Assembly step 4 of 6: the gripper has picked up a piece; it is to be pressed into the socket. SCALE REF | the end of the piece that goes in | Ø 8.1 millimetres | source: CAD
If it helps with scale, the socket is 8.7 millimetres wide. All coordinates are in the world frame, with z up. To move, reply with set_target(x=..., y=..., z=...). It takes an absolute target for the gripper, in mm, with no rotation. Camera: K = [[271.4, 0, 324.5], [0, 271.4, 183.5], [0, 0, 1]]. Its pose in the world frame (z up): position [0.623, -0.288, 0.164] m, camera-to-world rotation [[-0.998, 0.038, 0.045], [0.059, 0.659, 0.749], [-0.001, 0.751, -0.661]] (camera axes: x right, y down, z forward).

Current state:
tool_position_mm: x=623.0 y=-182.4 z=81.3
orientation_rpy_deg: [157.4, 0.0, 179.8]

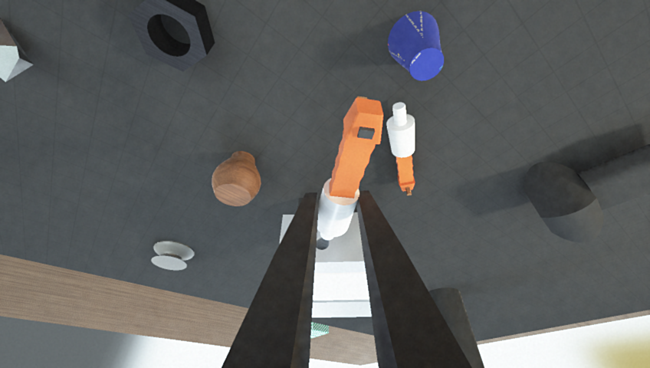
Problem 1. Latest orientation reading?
[157.4, 0.0, 179.8]

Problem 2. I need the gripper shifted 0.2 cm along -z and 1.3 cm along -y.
set_target(x=623.0, y=-195.4, z=79.3)

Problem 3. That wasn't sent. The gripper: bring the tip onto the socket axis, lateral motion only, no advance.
set_target(x=626.6, y=-182.4, z=81.3)
